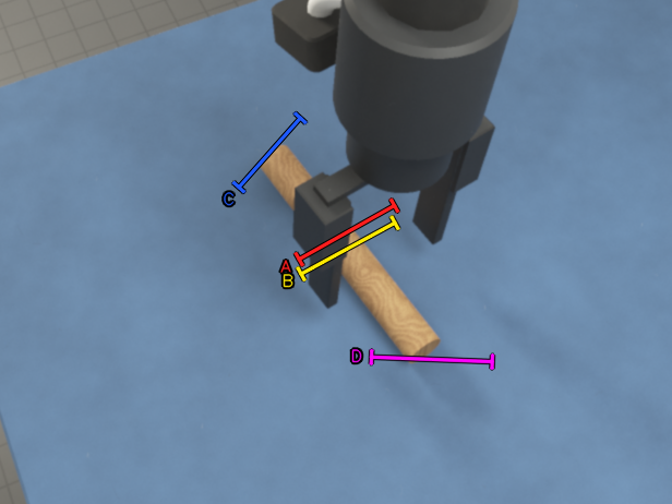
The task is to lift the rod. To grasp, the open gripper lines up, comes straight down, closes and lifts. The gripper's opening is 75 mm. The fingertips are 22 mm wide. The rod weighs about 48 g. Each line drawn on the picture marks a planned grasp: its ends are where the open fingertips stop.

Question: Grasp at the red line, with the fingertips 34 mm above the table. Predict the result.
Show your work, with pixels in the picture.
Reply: Open fingertips: [299, 259] and [394, 205]
Way in: clear.
Between the pads: nothing. They close 9 mm short of it.
Answer: The fingers miss it, and close on air.
